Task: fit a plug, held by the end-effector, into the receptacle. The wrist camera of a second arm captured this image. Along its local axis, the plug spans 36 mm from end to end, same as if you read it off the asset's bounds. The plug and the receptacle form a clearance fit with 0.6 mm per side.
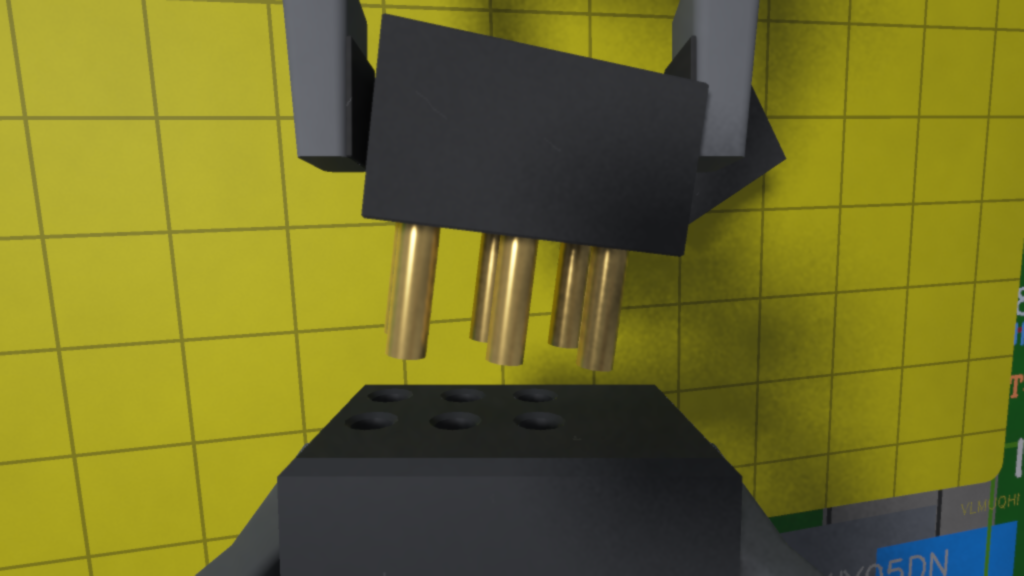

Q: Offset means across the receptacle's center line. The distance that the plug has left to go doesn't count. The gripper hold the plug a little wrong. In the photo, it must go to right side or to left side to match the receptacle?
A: Left side
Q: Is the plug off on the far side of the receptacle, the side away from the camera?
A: No
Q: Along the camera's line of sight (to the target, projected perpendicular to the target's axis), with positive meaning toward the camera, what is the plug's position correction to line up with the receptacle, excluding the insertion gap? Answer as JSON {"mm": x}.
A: {"mm": -10.3}
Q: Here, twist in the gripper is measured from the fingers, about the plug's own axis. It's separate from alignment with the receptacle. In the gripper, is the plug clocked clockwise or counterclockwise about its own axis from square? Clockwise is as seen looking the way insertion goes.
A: counterclockwise
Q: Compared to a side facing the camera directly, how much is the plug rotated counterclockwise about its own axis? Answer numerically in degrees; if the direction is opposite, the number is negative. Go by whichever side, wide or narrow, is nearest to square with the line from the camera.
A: 13.8
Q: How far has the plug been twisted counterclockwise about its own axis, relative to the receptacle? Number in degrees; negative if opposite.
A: 14.0
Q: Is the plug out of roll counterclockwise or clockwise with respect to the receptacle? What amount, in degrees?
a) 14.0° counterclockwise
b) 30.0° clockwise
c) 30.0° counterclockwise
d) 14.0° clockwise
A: a
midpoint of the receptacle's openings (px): [459, 406]
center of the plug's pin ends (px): [494, 349]
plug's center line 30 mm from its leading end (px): [521, 123]
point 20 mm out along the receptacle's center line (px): [458, 277]
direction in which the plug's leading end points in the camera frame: [-0.12, 0.99, 0.07]
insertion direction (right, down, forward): [0.00, 1.00, 0.07]
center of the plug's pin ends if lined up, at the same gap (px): [458, 334]
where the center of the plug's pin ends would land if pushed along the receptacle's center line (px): [494, 430]
